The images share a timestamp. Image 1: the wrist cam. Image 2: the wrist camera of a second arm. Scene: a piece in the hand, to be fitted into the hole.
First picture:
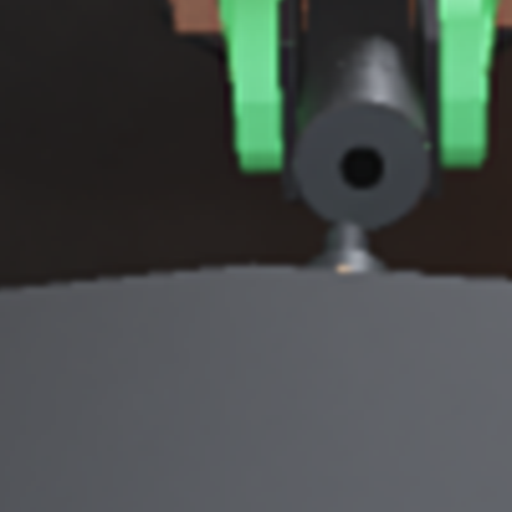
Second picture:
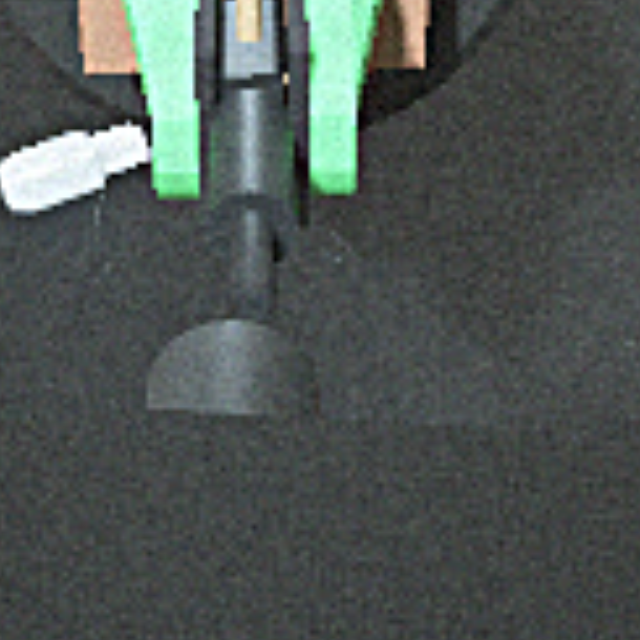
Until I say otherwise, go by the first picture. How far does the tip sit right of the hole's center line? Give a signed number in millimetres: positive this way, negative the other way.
-1.5
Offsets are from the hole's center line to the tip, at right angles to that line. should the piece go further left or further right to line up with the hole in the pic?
further right
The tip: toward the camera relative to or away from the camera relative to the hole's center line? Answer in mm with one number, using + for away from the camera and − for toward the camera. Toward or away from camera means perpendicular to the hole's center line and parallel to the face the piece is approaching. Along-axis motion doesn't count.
+1.8
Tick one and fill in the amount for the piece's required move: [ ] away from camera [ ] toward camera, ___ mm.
Toward camera, 1.8 mm
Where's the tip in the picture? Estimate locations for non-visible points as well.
[345, 241]
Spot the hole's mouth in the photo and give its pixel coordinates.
[362, 167]
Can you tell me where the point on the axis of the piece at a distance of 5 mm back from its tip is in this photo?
[345, 263]
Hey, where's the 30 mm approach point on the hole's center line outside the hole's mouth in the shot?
[364, 299]
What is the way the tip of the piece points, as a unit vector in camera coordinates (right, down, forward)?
[-0.03, -0.35, 0.94]
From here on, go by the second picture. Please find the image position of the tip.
[252, 306]
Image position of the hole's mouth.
[233, 388]
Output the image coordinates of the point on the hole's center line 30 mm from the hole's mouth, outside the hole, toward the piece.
[234, 188]
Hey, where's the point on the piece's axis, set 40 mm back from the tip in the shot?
[250, 86]
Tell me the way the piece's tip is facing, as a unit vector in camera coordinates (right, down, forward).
[0.01, 0.58, -0.81]
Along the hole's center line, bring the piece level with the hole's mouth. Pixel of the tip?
[253, 407]
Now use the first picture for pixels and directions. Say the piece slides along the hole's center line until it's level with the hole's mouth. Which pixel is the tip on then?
[346, 186]
